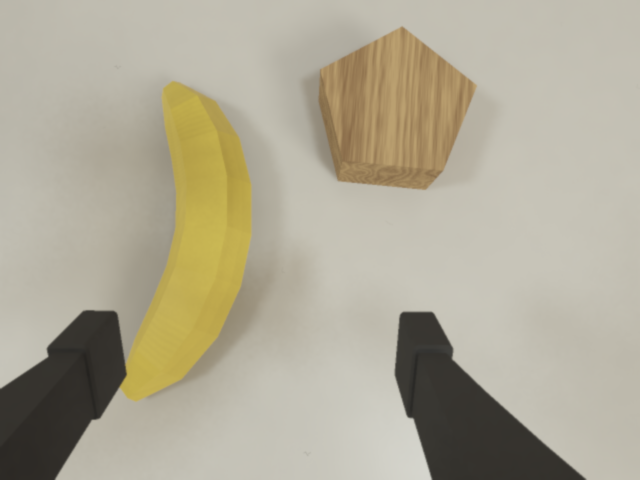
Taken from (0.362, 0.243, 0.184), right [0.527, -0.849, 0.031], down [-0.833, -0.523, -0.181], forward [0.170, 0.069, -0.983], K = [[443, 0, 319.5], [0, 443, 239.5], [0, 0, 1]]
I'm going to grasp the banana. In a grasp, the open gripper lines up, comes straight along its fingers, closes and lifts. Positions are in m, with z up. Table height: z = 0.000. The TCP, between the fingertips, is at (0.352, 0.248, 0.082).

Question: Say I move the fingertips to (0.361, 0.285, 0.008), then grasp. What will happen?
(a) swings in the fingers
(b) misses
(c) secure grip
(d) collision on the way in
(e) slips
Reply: c
